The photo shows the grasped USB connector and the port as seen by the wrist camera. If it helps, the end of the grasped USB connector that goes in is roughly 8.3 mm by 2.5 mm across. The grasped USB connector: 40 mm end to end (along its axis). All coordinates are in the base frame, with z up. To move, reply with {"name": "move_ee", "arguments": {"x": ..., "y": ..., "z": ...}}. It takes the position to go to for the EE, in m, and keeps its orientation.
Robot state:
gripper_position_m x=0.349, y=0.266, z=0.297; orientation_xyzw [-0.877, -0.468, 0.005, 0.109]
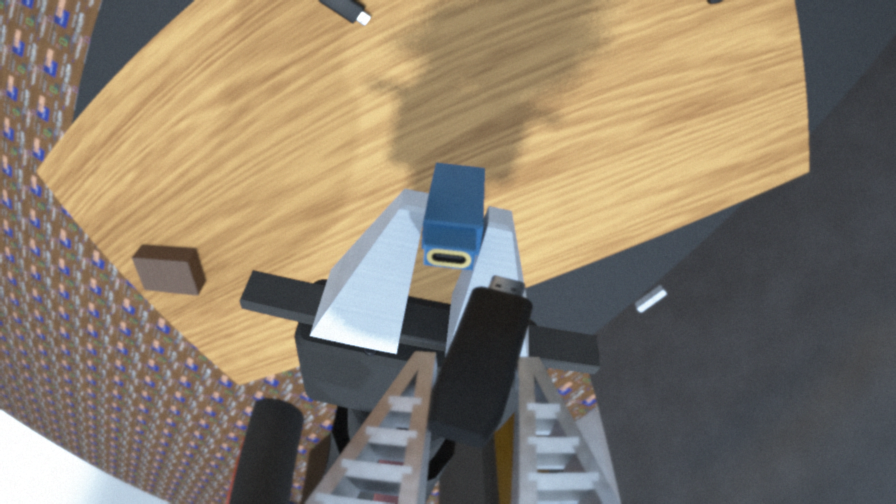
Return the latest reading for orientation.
[-0.877, -0.468, 0.005, 0.109]
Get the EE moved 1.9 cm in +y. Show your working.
Now at x=0.349, y=0.266, z=0.297
Move by x=0.000, y=0.019, z=0.000
x: 0.349 + 0.000 = 0.349
y: 0.266 + 0.019 = 0.285
z: 0.297 + 0.000 = 0.297
Answer: {"name": "move_ee", "arguments": {"x": 0.349, "y": 0.285, "z": 0.297}}
